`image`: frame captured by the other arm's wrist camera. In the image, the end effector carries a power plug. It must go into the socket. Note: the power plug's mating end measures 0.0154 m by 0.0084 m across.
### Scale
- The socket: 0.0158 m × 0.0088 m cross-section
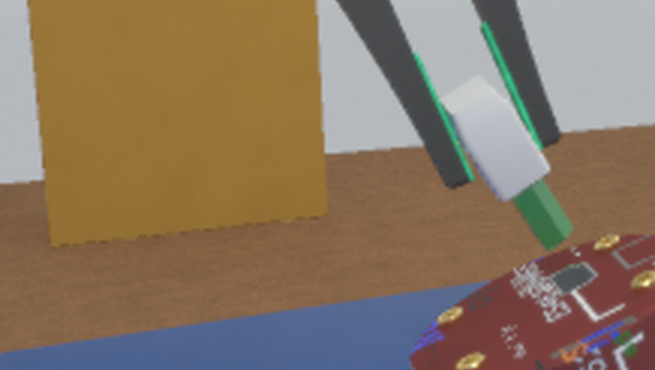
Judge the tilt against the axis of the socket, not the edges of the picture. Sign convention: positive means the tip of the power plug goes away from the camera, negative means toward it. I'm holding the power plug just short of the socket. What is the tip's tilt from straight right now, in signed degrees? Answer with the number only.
9.8

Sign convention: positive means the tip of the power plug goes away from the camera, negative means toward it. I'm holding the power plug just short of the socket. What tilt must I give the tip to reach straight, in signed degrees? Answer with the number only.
-9.8

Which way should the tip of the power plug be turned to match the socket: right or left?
Left

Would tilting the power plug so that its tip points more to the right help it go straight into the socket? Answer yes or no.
no
